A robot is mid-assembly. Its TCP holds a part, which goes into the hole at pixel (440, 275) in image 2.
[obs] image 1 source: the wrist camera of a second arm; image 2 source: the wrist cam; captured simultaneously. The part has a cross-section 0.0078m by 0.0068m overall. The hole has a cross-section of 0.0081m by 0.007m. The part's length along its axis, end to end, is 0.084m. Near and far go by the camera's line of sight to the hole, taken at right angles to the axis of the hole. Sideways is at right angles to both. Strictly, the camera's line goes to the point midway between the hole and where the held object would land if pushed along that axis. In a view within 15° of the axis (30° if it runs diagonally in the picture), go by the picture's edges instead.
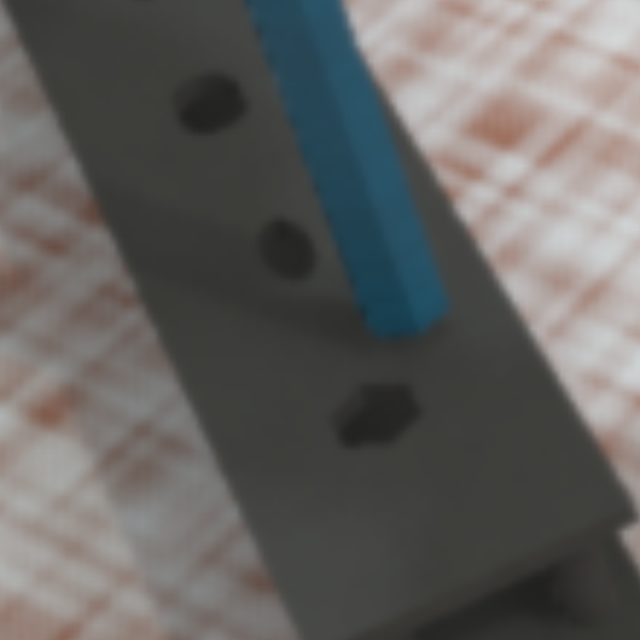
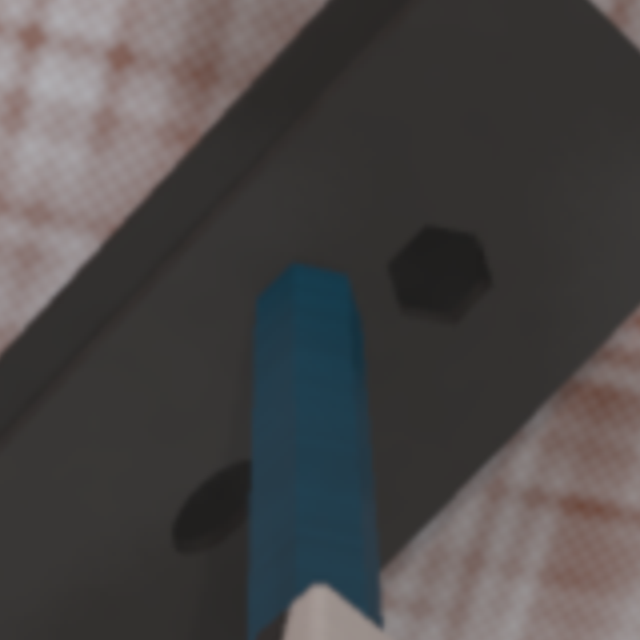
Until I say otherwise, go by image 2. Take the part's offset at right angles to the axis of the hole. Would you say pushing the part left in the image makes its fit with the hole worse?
Yes

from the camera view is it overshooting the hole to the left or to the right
to the left

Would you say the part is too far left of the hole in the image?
Yes

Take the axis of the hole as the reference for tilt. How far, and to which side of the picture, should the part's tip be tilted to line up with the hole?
9° to the left

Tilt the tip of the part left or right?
Left

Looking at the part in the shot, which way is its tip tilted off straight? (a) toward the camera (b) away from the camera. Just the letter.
a
